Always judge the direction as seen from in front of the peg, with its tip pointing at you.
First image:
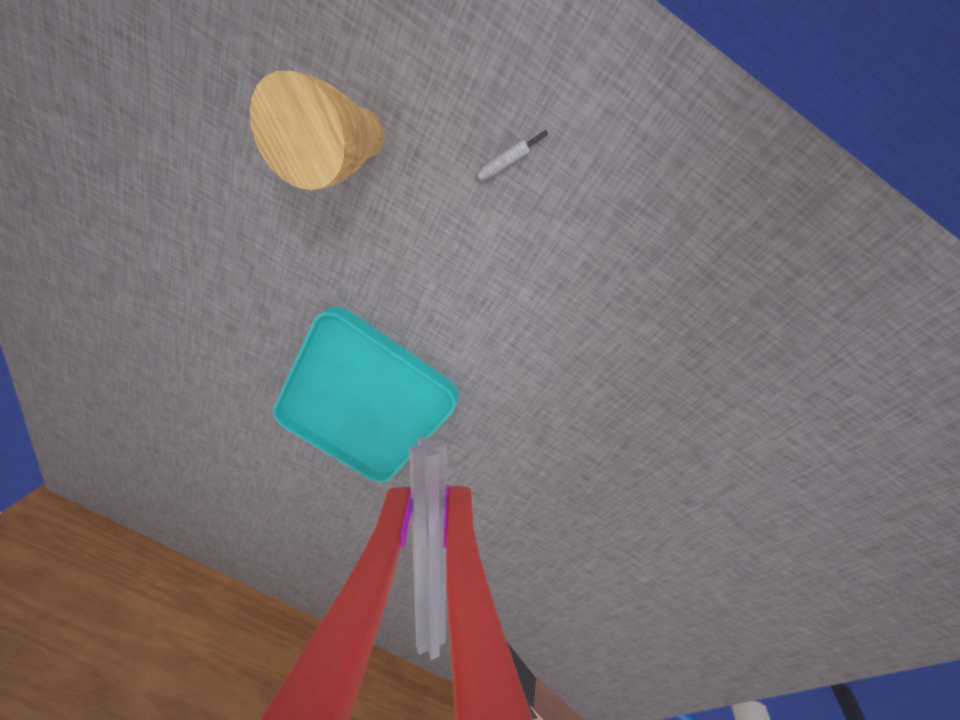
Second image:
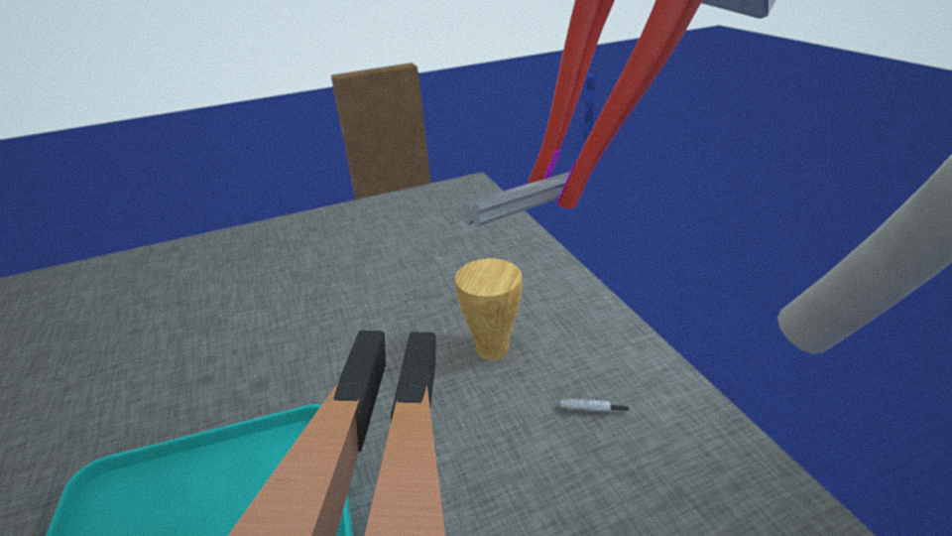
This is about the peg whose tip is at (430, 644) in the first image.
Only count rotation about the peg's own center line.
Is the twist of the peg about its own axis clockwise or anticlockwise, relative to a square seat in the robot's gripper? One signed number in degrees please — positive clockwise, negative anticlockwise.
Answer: 22

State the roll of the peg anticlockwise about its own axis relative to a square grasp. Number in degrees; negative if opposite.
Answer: -22
